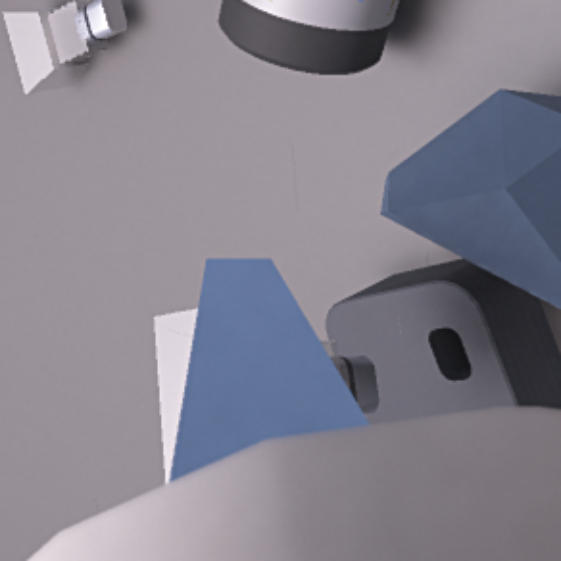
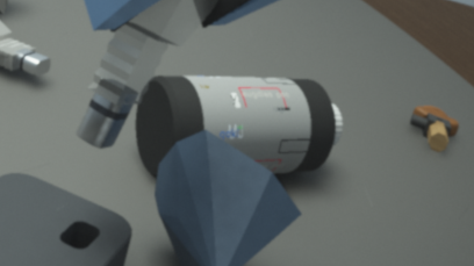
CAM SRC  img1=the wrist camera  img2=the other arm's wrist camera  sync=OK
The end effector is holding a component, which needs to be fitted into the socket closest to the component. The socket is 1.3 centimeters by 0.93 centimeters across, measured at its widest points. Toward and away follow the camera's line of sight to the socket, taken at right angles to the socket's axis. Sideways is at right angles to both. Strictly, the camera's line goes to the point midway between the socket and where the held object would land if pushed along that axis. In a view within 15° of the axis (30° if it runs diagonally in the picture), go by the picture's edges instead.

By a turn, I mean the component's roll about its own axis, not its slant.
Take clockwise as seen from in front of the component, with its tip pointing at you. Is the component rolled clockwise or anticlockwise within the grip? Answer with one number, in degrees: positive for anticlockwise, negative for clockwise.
-25
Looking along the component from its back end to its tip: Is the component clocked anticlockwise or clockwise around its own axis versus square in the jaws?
anticlockwise
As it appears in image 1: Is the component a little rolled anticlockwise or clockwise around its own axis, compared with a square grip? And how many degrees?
anticlockwise, 25°
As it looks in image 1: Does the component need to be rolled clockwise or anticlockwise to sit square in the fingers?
clockwise
